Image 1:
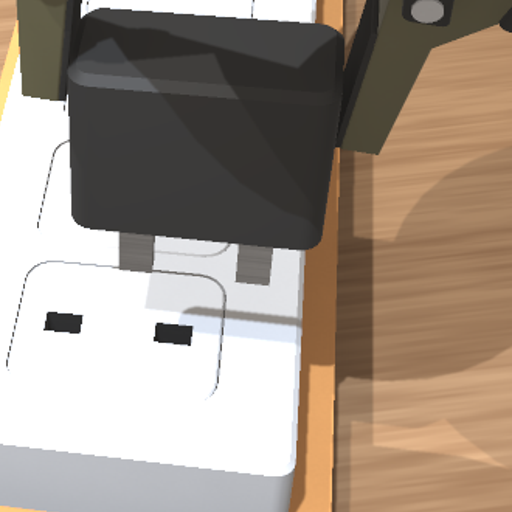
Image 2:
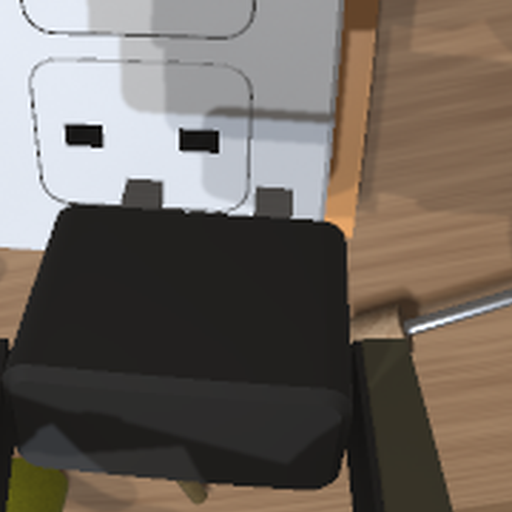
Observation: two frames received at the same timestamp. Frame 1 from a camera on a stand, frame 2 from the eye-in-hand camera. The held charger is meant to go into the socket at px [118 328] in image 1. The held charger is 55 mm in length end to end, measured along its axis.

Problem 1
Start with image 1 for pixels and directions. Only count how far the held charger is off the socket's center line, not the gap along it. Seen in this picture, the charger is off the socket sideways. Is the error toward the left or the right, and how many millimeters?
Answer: Toward the right, 14 mm
